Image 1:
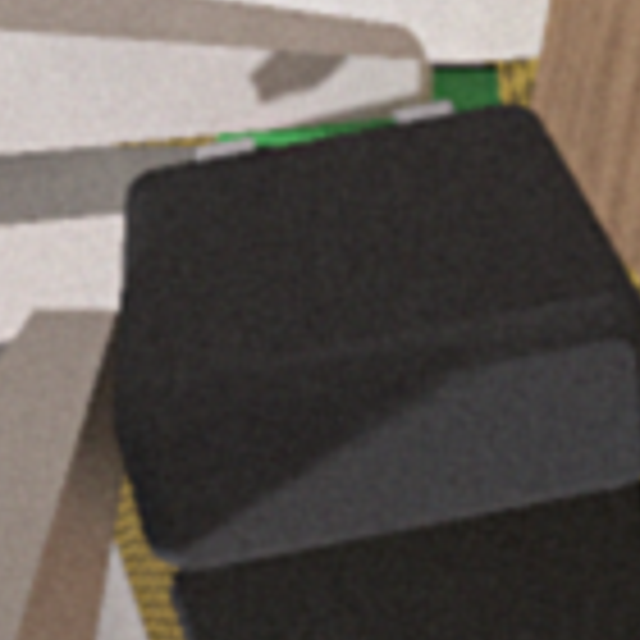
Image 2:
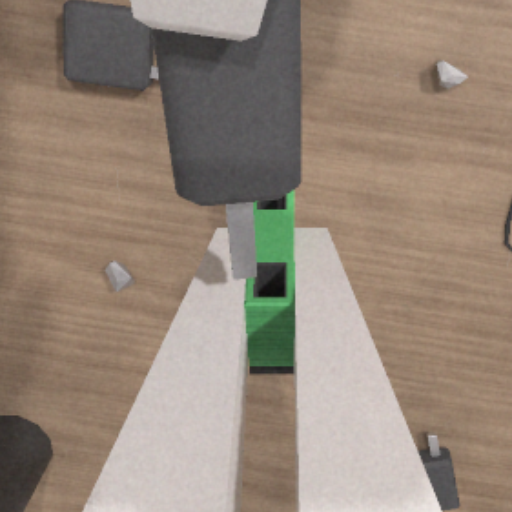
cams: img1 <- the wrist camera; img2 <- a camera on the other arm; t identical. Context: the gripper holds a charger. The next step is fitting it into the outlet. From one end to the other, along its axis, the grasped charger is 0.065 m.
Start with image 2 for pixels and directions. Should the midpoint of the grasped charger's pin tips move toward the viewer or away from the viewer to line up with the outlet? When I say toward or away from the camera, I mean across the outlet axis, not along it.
away
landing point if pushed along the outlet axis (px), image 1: (328, 119)
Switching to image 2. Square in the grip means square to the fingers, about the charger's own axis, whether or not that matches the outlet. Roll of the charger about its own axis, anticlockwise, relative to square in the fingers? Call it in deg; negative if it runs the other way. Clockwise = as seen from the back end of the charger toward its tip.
+8
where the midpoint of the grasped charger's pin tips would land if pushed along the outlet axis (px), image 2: (239, 249)
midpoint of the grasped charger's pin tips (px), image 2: (238, 228)
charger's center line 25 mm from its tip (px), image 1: (349, 233)
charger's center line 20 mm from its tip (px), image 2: (230, 130)
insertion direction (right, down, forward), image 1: [0.01, -0.49, 0.87]
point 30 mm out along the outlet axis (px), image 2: (268, 103)
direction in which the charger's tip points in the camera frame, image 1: [-0.14, -0.47, 0.87]
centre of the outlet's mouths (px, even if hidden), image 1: (361, 166)
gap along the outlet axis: 5.5 mm
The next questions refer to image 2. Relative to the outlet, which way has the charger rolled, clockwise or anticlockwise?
anticlockwise
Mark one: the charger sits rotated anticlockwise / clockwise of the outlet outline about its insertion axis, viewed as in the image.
anticlockwise
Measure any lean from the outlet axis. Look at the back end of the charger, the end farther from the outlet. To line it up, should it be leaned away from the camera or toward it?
Toward it
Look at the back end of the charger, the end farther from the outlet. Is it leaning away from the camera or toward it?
Away
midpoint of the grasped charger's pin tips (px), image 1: (326, 138)
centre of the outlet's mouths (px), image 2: (271, 235)
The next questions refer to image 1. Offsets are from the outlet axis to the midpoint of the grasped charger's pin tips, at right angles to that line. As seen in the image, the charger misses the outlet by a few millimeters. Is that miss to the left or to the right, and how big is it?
To the left, 4.3 mm
